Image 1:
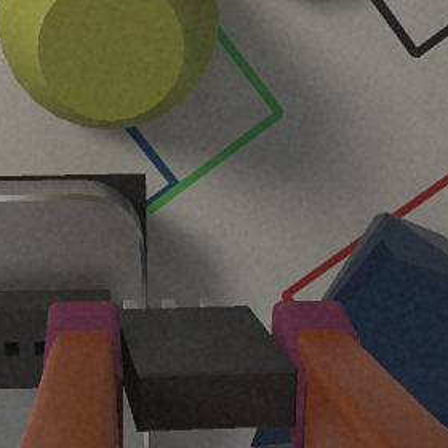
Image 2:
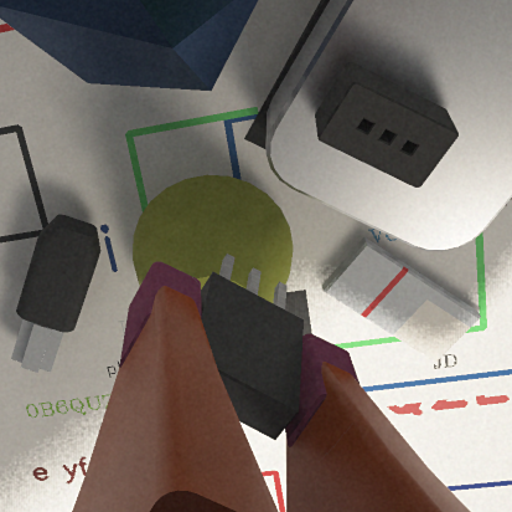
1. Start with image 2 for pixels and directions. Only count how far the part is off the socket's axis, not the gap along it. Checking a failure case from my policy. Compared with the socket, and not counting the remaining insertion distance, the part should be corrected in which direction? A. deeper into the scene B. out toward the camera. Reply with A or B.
B
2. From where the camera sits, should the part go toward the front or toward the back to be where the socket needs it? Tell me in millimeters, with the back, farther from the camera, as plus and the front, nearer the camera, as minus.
-3.1 mm
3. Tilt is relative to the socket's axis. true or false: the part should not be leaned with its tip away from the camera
true
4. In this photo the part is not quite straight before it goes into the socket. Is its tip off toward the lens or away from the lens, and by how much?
Away from the lens, 3°
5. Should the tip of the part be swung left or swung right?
It should be swung left.
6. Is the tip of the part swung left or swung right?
It's swung right.
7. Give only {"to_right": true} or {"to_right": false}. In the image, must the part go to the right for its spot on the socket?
{"to_right": true}
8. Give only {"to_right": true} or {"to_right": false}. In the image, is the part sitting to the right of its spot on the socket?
{"to_right": false}
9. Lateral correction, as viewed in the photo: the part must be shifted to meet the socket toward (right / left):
Right
